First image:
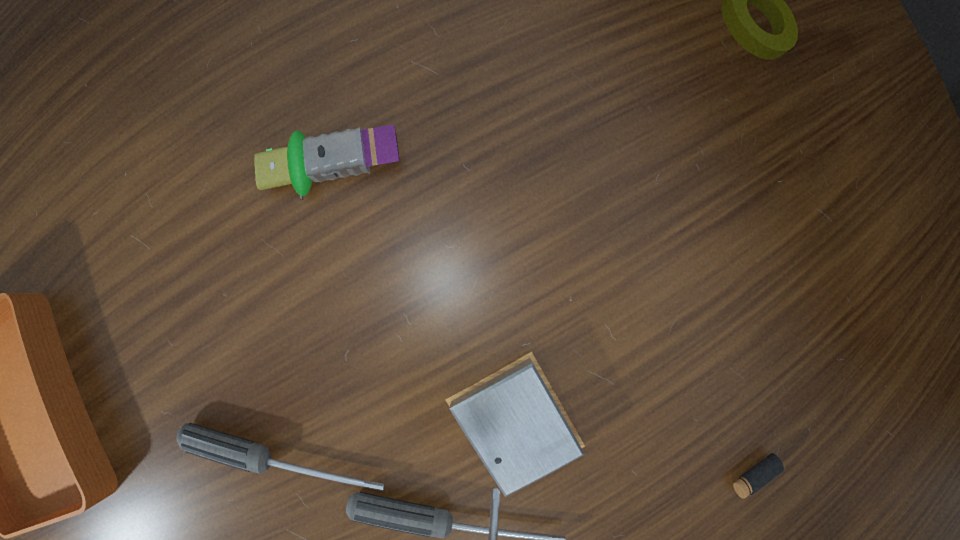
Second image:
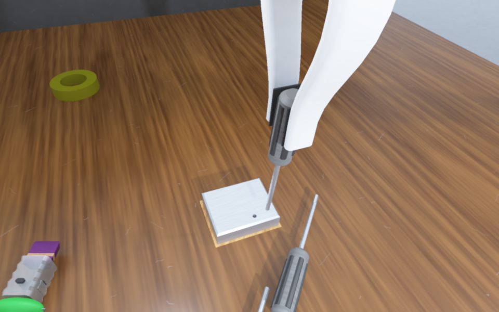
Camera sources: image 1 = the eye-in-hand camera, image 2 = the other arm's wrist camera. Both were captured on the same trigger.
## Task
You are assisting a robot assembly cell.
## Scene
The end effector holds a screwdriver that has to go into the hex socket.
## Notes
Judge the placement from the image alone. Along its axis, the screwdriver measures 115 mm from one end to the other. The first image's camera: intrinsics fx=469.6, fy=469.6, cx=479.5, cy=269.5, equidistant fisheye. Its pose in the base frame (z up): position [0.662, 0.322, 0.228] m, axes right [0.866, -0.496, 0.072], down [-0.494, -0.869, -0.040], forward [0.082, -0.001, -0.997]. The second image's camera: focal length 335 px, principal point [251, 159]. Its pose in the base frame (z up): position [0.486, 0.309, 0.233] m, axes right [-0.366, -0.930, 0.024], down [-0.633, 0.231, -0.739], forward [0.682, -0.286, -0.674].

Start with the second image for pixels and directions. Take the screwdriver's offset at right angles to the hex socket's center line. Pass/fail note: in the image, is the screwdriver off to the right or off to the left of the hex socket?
Off to the right

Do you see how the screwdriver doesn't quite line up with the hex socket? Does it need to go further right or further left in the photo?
It needs to go further left.

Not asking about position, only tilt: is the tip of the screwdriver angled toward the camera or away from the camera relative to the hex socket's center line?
away

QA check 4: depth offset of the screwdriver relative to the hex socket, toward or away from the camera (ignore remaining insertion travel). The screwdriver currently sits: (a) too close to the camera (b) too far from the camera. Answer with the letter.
a

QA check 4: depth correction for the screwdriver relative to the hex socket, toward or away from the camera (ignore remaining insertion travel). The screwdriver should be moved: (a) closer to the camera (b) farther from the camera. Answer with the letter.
b

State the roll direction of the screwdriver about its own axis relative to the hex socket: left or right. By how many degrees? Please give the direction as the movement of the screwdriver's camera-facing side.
Can't tell exactly from this view: somewhere between 22 degrees left and 13 degrees right. I'd look again from closer, or from another side.

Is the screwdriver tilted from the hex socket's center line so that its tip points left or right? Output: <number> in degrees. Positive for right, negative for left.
-2

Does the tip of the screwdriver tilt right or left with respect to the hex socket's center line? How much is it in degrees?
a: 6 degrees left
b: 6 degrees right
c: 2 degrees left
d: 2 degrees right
c
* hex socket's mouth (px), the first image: [498, 460]
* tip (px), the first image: [495, 491]
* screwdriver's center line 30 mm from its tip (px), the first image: [493, 526]
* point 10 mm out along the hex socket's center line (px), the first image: [499, 468]
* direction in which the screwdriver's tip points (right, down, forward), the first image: [0.06, -0.04, 1.00]
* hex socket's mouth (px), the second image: [254, 216]
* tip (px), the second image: [267, 208]
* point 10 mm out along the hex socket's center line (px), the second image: [255, 208]
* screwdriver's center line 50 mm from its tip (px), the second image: [276, 169]
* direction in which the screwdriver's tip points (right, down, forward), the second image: [-0.09, 0.63, 0.77]
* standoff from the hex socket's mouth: 14.6 mm
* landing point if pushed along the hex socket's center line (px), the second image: [265, 219]
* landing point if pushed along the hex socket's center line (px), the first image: [494, 478]

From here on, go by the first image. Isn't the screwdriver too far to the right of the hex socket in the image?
No
